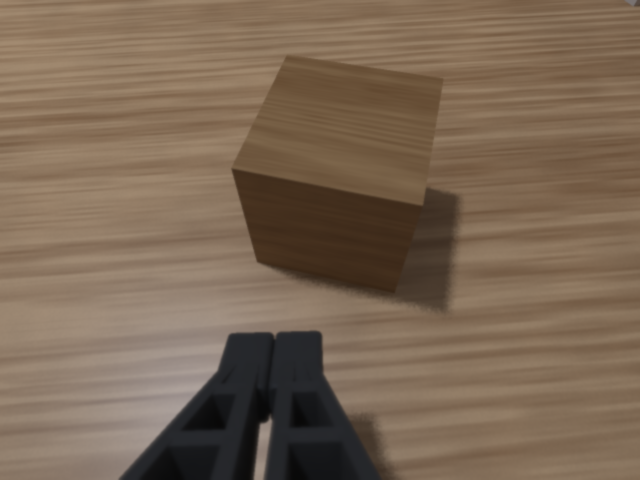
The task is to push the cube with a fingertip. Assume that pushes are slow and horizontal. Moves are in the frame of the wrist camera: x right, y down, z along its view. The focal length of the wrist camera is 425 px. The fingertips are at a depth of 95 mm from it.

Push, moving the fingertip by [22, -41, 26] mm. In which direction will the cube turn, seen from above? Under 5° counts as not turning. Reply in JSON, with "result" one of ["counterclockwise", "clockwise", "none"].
{"result": "counterclockwise"}
